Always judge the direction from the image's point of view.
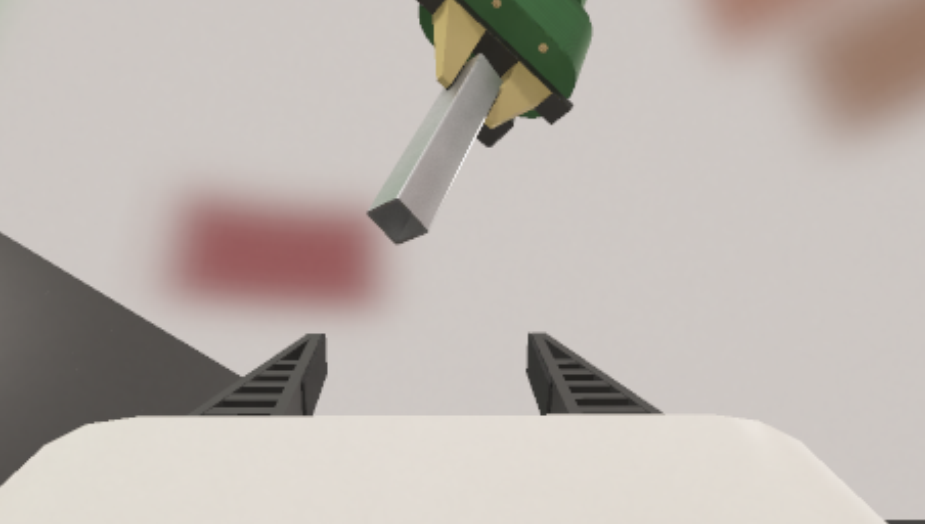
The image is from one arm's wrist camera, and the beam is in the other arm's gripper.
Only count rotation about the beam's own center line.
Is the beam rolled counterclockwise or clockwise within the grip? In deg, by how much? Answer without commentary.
clockwise, 12°
